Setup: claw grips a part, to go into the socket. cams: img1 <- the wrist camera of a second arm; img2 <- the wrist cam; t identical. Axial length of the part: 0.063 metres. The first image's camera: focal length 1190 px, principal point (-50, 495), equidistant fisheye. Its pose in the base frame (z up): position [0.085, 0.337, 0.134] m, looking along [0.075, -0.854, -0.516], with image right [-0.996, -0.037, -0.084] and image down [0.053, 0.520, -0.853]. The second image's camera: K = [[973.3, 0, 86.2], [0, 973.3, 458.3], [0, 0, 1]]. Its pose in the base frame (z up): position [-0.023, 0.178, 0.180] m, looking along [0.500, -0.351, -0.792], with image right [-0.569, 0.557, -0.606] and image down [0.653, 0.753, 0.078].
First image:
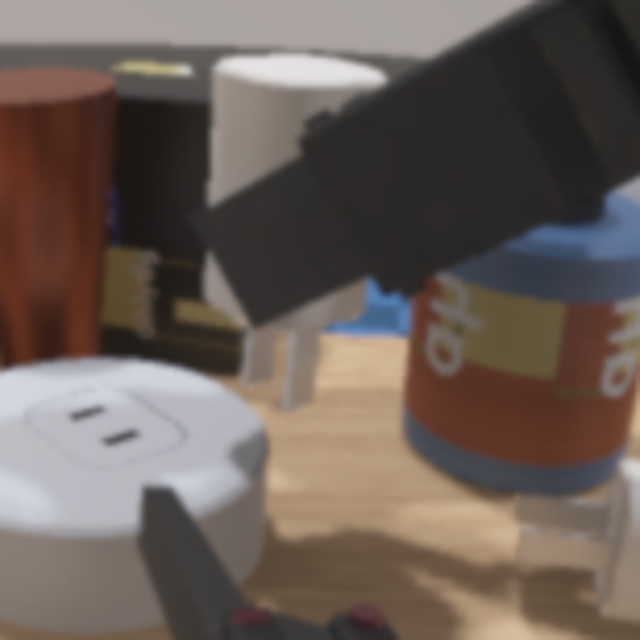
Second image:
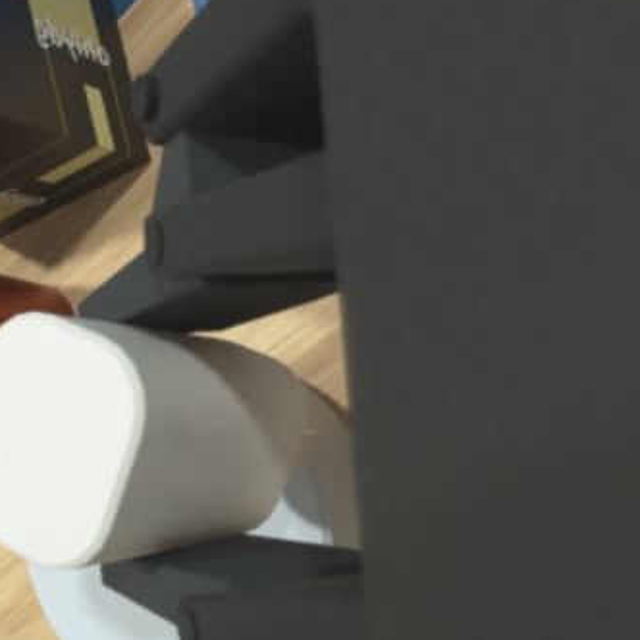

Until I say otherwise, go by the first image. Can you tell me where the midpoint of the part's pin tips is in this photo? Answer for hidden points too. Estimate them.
(277, 395)
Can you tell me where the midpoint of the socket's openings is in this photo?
(103, 425)
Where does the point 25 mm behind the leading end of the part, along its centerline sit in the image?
(288, 273)
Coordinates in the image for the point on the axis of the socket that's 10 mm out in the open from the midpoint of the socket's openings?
(102, 380)
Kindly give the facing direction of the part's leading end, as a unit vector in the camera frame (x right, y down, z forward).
[0.03, 0.86, 0.50]
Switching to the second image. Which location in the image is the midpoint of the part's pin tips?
(276, 434)
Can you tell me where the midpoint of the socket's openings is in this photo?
(156, 514)
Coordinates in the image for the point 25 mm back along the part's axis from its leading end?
(202, 436)
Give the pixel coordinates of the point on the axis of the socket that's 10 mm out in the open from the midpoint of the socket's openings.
(127, 521)
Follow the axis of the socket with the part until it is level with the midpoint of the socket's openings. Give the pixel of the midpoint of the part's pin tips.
(299, 431)
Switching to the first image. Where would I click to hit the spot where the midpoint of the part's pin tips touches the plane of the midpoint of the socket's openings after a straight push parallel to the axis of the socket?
(275, 436)
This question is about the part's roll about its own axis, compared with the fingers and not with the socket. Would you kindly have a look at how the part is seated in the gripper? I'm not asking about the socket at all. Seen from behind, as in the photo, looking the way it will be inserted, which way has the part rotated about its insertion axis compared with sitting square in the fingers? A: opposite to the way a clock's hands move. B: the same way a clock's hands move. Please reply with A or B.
B
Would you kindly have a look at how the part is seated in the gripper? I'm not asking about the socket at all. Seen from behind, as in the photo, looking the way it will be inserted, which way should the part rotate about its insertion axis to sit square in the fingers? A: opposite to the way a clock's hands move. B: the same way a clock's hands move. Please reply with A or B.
A
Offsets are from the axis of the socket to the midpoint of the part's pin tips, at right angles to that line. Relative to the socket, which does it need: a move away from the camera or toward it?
away
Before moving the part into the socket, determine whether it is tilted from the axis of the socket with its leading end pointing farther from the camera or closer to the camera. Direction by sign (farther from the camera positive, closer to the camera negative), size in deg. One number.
-1
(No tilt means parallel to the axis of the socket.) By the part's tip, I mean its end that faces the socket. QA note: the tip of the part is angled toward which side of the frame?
Left
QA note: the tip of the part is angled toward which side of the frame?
Left
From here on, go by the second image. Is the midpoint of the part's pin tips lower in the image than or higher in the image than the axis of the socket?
Higher
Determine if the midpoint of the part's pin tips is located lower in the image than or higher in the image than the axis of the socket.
Higher
